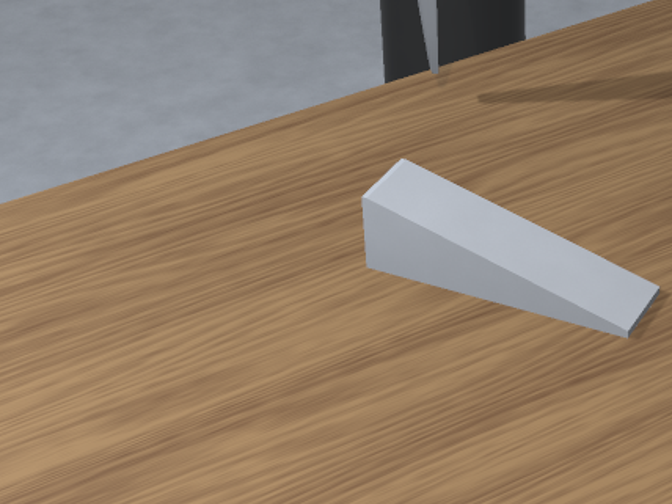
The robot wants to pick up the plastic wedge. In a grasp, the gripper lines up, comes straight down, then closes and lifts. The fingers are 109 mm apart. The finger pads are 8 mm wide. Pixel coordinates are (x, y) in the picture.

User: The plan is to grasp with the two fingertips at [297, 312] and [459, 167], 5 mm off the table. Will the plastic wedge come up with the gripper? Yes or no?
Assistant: Yes
